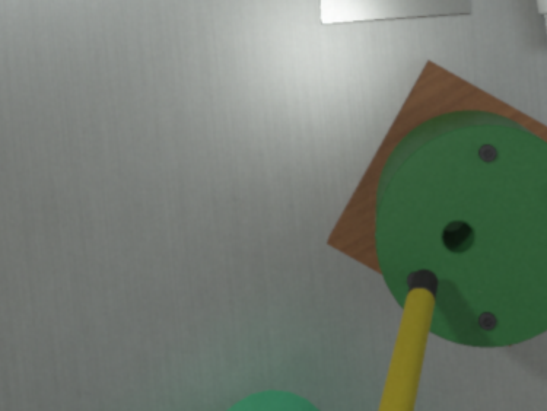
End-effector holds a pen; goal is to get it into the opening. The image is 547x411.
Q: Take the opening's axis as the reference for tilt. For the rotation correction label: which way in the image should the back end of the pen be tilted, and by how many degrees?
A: Right, 9°

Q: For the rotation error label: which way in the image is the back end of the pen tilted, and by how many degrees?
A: Left, 9°

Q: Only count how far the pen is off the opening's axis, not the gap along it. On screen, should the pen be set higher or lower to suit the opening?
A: higher

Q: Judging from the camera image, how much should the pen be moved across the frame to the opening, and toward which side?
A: 9 mm toward the right

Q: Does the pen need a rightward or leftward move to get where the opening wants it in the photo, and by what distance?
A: Rightward, 9 mm

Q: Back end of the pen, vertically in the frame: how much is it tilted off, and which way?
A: 13°, down

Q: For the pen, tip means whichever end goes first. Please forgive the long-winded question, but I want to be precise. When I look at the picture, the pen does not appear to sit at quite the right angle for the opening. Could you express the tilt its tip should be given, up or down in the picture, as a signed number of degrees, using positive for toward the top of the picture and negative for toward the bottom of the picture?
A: -13°

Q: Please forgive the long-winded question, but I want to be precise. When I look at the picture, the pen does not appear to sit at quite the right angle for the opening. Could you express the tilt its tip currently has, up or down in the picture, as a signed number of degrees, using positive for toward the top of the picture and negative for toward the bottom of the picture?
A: +13°
